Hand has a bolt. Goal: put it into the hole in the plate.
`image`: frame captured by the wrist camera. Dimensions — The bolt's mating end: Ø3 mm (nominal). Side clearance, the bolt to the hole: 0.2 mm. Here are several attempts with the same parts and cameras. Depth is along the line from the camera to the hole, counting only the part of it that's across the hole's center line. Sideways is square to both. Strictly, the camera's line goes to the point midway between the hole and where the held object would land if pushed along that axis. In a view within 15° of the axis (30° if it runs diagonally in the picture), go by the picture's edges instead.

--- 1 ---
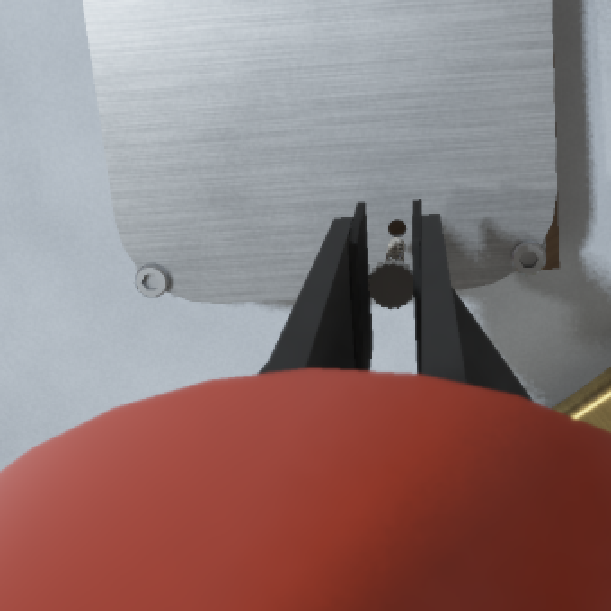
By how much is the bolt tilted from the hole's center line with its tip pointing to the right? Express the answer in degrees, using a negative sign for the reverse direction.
0

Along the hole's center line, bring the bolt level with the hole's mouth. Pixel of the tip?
(397, 233)

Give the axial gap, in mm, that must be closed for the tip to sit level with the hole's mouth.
Hard to tell from nearly end-on: probably 0 to 18 mm. A look from the side would settle it.

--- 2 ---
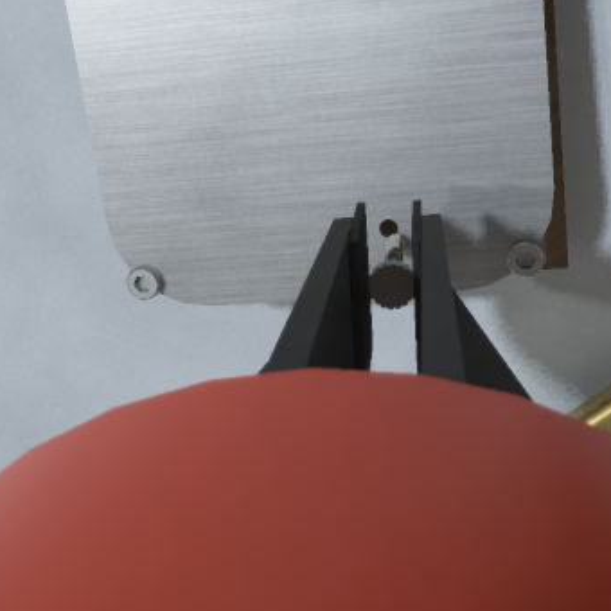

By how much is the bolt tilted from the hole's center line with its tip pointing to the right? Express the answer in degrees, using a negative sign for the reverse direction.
-5

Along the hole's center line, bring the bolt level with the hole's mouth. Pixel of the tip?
(396, 239)

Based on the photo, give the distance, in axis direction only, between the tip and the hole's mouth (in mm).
1.6 mm

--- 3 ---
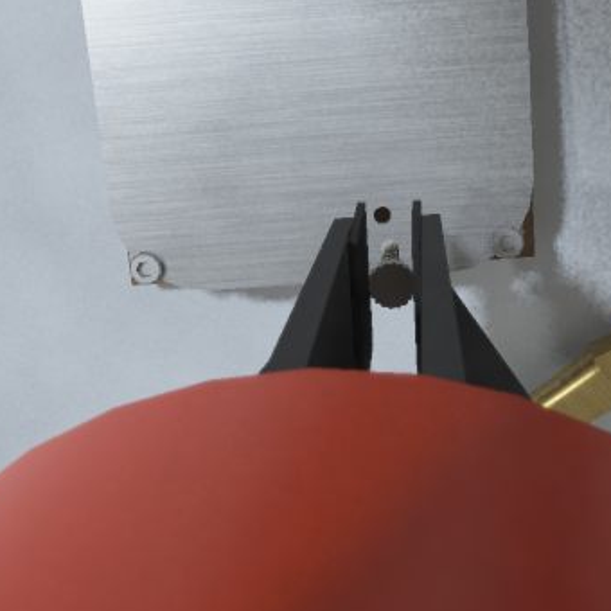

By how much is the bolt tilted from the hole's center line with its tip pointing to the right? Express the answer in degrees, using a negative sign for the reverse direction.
0

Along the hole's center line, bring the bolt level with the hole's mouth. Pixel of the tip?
(388, 226)

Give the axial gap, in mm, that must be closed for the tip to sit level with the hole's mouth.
Hard to tell from nearly end-on: probably 7 to 28 mm. A look from the side would settle it.

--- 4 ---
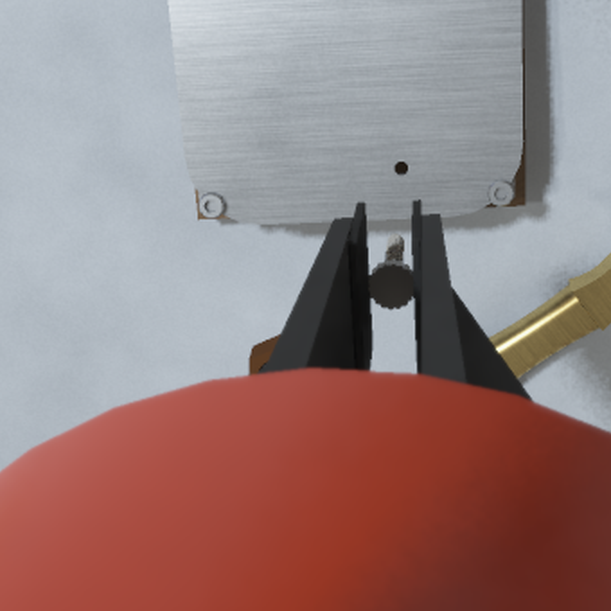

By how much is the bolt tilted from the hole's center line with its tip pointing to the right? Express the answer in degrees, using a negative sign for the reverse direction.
0

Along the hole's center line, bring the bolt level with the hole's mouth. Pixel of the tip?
(401, 164)

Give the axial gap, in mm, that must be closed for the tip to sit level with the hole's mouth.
Hard to tell from nearly end-on: probably 56 to 82 mm. A look from the side would settle it.

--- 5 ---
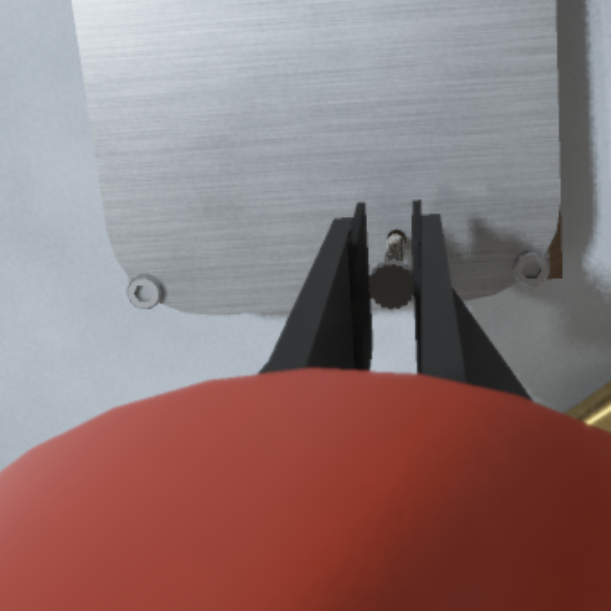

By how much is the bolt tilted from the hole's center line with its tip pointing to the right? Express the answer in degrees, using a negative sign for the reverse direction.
0

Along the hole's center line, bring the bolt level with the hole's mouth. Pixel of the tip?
(396, 238)

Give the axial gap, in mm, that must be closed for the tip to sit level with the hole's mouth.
Hard to tell from nearly end-on: probably 0 to 12 mm. A look from the side would settle it.

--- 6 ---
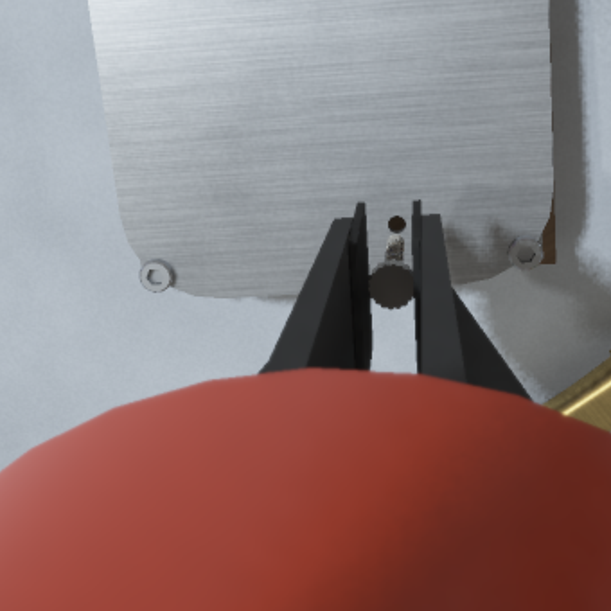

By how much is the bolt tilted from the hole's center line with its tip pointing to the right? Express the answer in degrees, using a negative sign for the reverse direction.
0

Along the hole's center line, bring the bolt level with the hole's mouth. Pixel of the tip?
(397, 224)

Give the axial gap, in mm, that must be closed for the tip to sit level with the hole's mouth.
Hard to tell from nearly end-on: probably 1 to 22 mm. A look from the side would settle it.

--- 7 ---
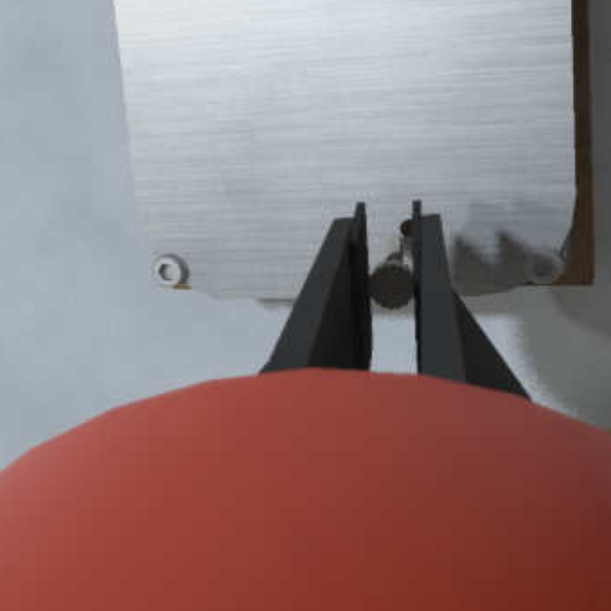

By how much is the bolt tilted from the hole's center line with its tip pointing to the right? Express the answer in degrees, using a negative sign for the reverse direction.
-11

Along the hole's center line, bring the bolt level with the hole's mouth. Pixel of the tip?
(398, 239)

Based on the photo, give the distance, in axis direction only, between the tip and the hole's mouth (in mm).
2.7 mm

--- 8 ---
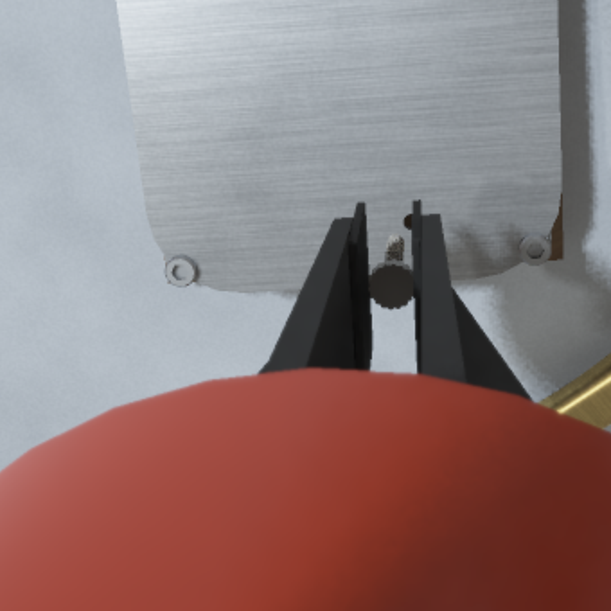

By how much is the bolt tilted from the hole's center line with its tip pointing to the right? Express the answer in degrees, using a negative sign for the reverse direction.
0

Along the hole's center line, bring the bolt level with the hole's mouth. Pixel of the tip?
(397, 213)

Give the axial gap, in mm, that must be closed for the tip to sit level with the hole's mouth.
Hard to tell from nearly end-on: probably 10 to 31 mm. A look from the side would settle it.
